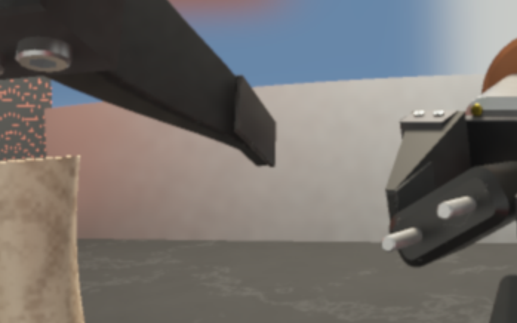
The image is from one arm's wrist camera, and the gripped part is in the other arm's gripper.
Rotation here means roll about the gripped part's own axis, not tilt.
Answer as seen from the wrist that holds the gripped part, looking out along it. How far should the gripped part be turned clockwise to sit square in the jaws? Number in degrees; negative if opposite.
-31
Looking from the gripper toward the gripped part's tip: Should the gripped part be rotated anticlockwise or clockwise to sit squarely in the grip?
anticlockwise
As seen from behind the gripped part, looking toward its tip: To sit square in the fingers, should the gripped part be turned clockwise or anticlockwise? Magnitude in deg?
31° anticlockwise
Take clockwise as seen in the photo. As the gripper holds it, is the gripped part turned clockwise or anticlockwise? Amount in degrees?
31° anticlockwise
